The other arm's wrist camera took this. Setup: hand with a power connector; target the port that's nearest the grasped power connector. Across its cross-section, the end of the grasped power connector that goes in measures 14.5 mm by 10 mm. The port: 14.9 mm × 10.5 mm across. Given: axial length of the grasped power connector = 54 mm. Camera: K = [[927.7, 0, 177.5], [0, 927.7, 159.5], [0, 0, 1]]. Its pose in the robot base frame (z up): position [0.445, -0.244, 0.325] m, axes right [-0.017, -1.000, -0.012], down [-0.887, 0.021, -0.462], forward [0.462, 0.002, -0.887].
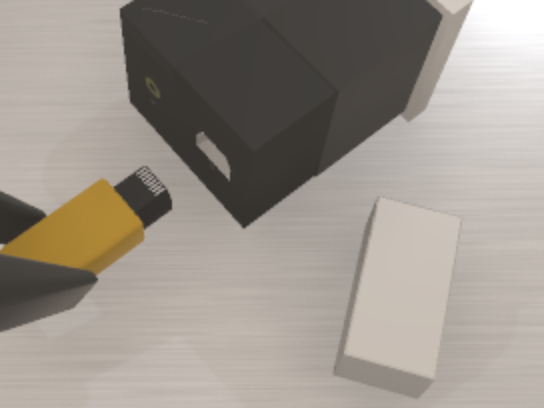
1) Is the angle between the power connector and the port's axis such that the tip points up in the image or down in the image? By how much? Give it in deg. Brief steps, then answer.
Tip at (157, 184)
30 mm back along its center line: (75, 243)
If it were straight, that would be at (75, 242)
The difference has a component of 0.6 px down in the image
At about 3.45 px/mm, that's 0.6 / 3.45 = 0.2 mm
Its tail end leans asin(0.2 / 30) = 0° that way
So: 0 degrees

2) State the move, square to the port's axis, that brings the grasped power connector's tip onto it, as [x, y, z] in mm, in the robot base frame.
[-2.7, -2.1, 2.5]

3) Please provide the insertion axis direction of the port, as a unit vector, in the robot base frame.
[0.61, -0.80, 0.00]
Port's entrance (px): (213, 153)
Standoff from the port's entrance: 18.9 mm
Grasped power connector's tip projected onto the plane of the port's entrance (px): (206, 149)
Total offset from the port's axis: 4.2 mm
